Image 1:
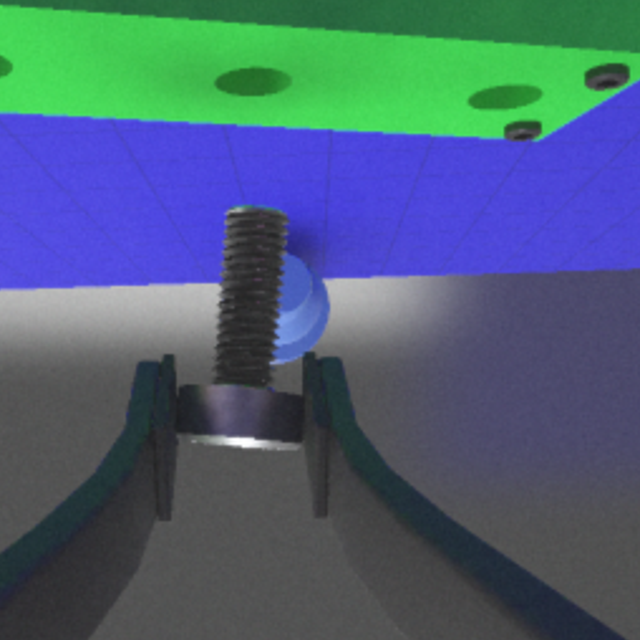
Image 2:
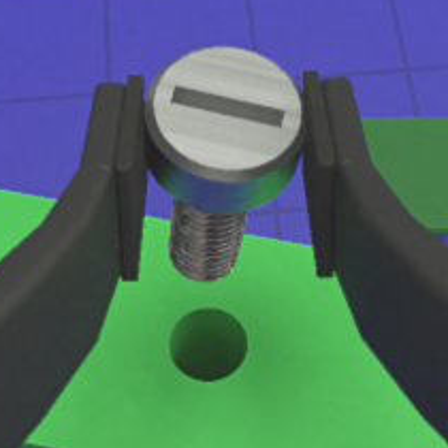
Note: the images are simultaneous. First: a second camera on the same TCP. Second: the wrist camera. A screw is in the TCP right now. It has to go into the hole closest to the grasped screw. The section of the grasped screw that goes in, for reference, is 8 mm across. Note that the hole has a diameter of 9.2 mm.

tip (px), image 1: [257, 213]
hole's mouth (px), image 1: [253, 82]
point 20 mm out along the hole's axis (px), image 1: [257, 249]
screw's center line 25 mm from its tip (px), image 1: [239, 420]
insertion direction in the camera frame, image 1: [-0.02, -0.99, 0.11]
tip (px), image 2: [203, 251]
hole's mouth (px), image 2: [208, 344]
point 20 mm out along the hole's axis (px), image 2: [203, 263]
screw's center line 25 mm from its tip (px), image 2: [224, 124]
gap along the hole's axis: 14.7 mm
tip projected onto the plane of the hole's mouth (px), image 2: [206, 310]
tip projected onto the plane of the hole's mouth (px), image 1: [254, 95]

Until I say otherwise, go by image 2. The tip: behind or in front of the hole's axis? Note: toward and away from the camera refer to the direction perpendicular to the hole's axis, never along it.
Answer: behind

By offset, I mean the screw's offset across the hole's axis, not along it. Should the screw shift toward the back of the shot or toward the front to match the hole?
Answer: Toward the front

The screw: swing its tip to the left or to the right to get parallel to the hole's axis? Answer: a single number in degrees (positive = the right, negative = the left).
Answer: 6

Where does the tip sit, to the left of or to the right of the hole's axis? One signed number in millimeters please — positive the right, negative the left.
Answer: 0.0

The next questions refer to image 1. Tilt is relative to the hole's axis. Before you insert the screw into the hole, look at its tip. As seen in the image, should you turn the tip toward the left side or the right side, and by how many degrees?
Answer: The left side, 6 degrees

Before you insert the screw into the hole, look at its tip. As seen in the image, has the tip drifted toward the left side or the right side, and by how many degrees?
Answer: The right side, 6 degrees
